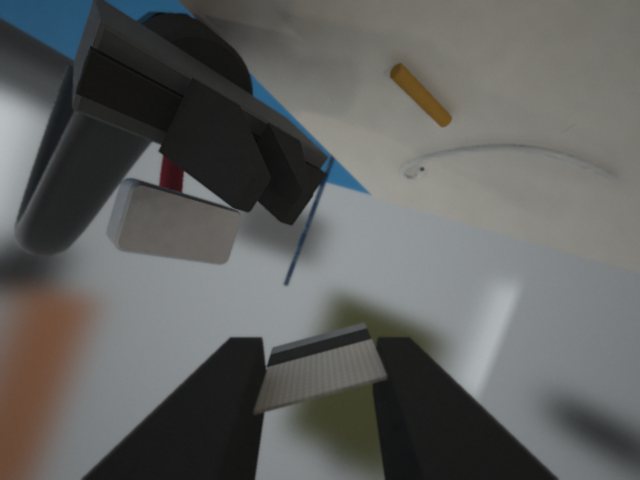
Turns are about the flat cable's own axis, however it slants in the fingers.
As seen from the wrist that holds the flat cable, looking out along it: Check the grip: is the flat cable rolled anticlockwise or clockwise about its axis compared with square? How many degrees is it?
anticlockwise, 15 degrees
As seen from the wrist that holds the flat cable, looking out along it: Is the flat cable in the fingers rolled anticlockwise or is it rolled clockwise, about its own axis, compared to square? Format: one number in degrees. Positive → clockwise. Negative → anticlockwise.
-15
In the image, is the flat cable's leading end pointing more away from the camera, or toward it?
away
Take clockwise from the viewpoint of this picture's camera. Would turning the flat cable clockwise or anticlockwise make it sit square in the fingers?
clockwise
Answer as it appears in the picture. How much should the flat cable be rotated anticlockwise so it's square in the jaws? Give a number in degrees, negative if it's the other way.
-15
